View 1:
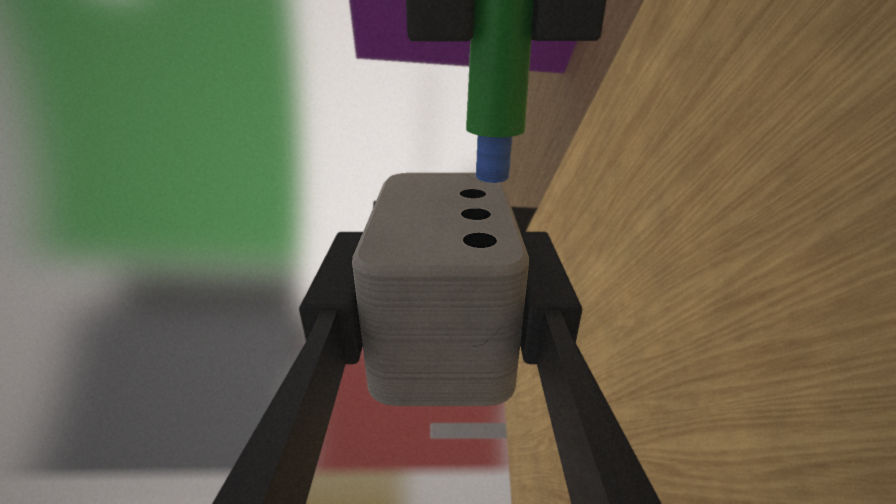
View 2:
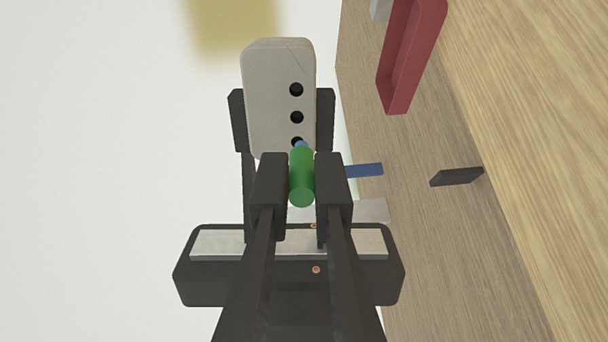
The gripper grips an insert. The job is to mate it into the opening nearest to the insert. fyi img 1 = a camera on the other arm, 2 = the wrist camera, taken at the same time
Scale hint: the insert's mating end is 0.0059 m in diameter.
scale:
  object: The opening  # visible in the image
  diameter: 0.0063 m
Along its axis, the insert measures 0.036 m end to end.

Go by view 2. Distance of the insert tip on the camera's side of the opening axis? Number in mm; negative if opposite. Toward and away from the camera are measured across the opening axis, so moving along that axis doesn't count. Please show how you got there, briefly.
View 2: leading end at [301, 146], opening at [297, 142]
View 1: leading end at [492, 177], opening at [479, 240]
Let g be the gap along the axis, d the offset away from view 2's camera, and s the offset to the right in view 2
s ≈ 1.9 mm
In view 2 it looks 1.6 mm out along the axis: 0.42 g + 0.91 d - 0.02 s = 1.6
In view 1 it looks 11.3 mm out along the axis: 0.89 g - 0.45 d + 0.02 s = 11.3
Solving: g = 11.0 mm, d = -3.3 mm
Final answer: 3.3

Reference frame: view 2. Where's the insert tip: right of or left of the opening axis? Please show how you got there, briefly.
Leading end at [301, 146], opening at [297, 142]
Gap along the axis ≈ 11.0 mm
Pushed straight in, it lands at [301, 135]
Its miss has a component of 4.1 px right
Scale that way ≈ 2.15 px/mm
Offset = 4.1 / 2.15 = 1.9 mm
Final answer: right

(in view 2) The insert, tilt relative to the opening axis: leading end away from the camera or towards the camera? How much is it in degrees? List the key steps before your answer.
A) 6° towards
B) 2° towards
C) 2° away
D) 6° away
If it were straight, the insert would be seen about 26° from end-on
It's seen about 28° from end-on
Its tail end leans 28 - 26 = 2° away from the camera, so its leading end points towards the camera
Final answer: B

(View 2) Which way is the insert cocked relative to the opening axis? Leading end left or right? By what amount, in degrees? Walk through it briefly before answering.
Leading end at [301, 146]
30 mm back along its center line: [301, 187]
If it were straight, that would be at [301, 185]
The difference has a component of 0.6 px right
At about 2.97 px/mm, that's 0.6 / 2.97 = 0.2 mm
Its tail end leans asin(0.2 / 30) = 0° that way
Final answer: 0°
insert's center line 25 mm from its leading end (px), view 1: [502, 16]
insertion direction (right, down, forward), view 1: [0.00, 0.88, 0.48]
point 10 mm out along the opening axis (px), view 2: [297, 152]
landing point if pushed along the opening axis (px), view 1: [489, 232]
